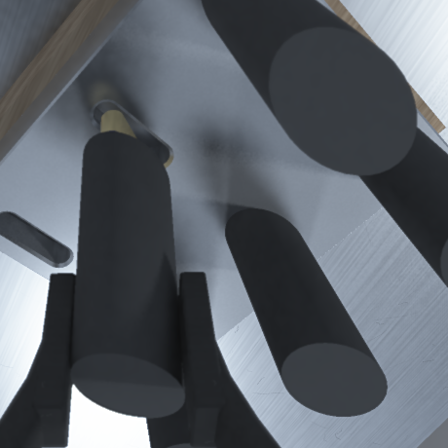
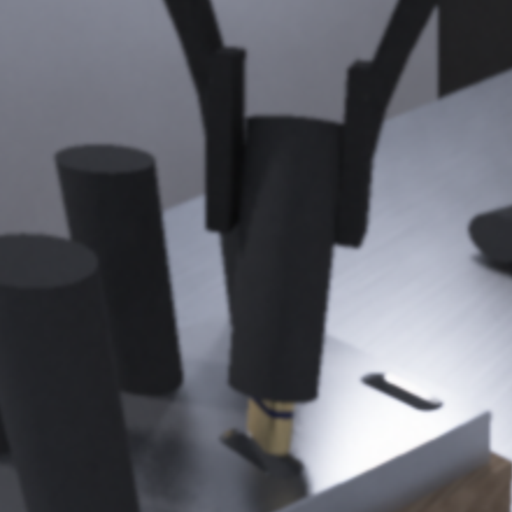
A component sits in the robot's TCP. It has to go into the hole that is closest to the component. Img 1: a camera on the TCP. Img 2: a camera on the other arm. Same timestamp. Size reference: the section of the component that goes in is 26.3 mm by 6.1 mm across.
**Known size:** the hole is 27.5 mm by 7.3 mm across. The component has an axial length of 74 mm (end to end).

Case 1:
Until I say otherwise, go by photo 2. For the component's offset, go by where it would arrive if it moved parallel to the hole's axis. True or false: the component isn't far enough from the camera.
True
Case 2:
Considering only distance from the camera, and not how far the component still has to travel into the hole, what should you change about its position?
Move it farther from the camera
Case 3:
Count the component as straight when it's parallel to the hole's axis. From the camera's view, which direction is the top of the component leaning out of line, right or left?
Right
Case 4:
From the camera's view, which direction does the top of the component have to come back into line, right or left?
Left
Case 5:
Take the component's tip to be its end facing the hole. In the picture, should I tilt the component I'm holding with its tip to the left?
No
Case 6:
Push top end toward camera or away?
toward
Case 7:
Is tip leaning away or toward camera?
toward
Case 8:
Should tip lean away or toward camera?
away
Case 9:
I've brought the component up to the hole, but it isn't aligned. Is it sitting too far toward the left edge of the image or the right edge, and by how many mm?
The right edge, 2 mm
